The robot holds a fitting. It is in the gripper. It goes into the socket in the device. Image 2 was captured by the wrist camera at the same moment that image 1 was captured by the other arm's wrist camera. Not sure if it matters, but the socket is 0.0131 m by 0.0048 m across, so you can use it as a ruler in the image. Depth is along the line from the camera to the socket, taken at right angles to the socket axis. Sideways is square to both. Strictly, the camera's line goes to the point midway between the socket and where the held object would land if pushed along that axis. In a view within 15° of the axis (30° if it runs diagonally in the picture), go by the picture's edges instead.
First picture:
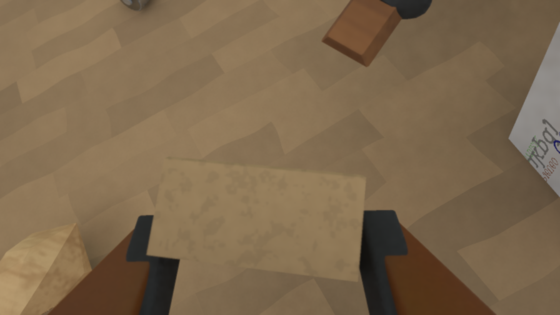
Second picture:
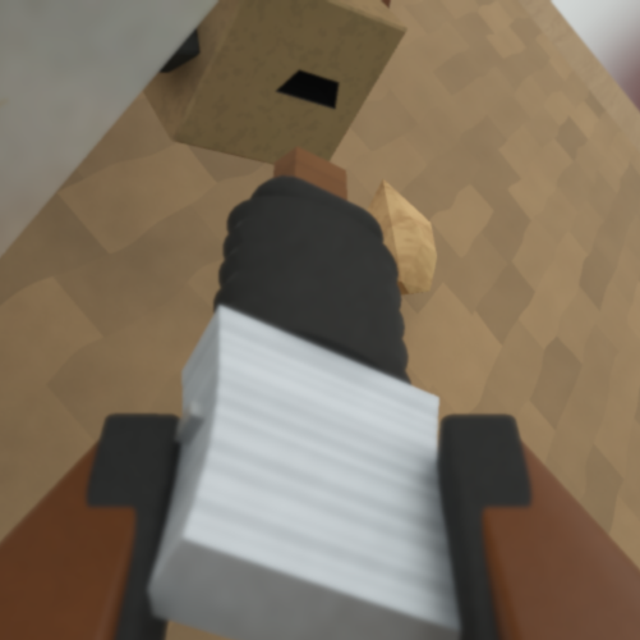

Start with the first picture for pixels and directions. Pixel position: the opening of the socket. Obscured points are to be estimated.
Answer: (253, 180)
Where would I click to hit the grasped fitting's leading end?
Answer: (344, 50)
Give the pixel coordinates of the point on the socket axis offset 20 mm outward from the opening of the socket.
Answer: (267, 83)
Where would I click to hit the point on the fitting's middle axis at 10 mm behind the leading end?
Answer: (370, 12)
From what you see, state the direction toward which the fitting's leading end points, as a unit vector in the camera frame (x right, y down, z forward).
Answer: [-0.57, 0.80, -0.17]
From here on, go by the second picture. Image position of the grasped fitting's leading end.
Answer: (315, 167)
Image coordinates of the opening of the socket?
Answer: (312, 88)
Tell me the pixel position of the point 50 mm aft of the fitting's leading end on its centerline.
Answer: (311, 394)
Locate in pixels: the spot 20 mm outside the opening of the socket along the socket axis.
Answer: (364, 155)
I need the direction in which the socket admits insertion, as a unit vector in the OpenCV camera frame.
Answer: [-0.43, -0.68, 0.59]
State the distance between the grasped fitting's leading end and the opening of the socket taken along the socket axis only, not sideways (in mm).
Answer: 28.3 mm
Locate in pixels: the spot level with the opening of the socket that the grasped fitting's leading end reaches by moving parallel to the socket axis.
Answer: (242, 65)
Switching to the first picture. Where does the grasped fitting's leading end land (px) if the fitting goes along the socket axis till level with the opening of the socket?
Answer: (330, 188)
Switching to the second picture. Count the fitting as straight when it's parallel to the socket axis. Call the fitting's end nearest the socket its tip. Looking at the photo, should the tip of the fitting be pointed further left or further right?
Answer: It should be pointed further left.
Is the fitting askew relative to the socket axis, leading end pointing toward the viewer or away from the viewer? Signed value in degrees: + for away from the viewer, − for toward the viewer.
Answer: 23.8
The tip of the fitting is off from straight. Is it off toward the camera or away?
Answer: away
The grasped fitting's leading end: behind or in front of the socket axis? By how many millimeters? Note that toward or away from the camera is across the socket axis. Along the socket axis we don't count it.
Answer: in front, 12.9 mm
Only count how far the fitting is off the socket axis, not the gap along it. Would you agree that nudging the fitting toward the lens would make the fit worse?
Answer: Yes
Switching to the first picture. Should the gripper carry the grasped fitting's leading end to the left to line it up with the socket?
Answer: yes
